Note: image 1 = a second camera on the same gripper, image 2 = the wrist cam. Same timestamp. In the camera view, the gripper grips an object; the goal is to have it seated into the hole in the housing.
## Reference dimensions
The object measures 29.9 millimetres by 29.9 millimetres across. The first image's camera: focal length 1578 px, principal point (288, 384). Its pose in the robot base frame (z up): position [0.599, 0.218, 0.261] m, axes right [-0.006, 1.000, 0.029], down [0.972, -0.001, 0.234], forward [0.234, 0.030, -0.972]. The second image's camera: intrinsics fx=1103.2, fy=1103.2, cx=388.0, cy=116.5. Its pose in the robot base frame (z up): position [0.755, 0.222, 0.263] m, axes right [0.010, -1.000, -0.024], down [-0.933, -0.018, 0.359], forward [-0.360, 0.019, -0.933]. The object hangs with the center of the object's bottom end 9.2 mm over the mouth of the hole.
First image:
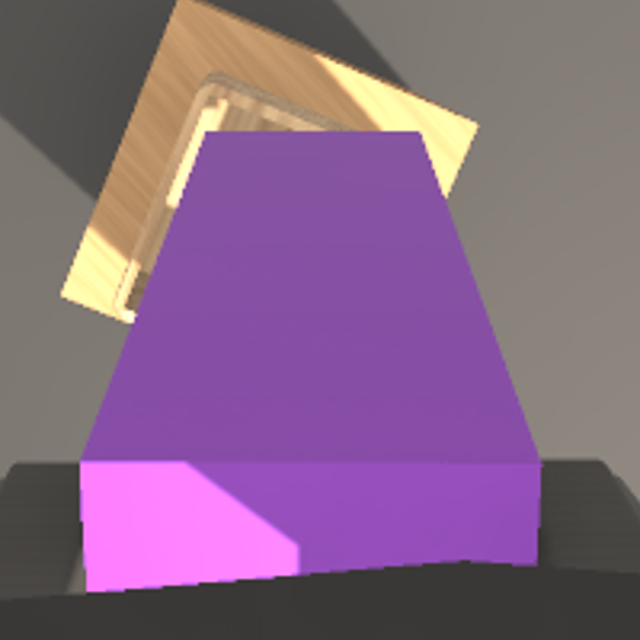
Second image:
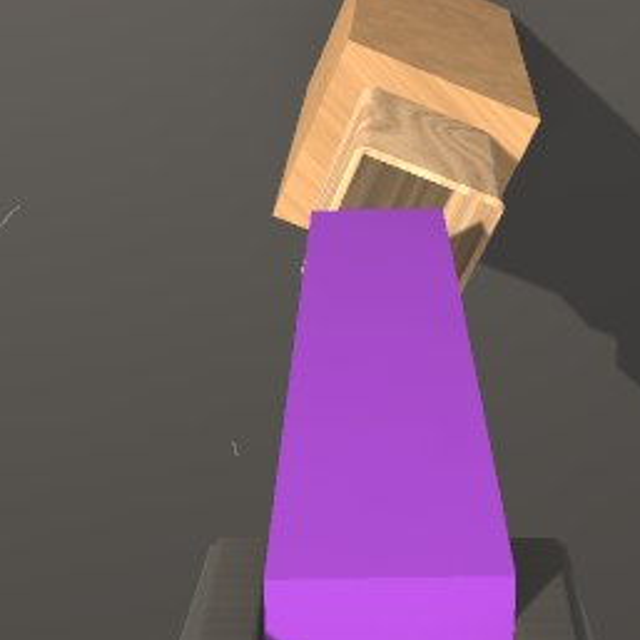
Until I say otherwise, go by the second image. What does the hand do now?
Swing the object's rear end 2.4 degrees left and 5.5 degrees away from the camera, pivoting on its tip. Roll it 23.1 degrees clockwise, as seen from its rear end. Shift the object 5 mm right and 3 mm toward the camera. Then push it straight in.
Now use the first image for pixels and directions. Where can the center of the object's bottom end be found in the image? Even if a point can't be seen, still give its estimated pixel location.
(312, 235)
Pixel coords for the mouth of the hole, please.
(272, 247)
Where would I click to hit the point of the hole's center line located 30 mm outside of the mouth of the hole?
(277, 281)
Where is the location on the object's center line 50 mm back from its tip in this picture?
(311, 340)
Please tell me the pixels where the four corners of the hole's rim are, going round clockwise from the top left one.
(209, 94), (424, 185), (332, 393), (123, 308)
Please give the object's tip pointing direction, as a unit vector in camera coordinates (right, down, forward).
[0.02, -0.32, 0.95]
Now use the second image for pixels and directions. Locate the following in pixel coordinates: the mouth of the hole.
(402, 240)
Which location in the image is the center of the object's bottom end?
(377, 270)
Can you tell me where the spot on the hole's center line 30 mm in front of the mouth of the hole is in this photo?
(400, 306)
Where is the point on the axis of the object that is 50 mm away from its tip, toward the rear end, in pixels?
(380, 378)
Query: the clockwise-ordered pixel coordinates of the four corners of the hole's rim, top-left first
(363, 153), (497, 207), (438, 322), (308, 272)
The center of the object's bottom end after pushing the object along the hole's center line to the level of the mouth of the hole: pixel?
(378, 251)
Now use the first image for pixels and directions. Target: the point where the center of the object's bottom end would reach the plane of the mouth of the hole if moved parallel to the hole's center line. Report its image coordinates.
(309, 226)
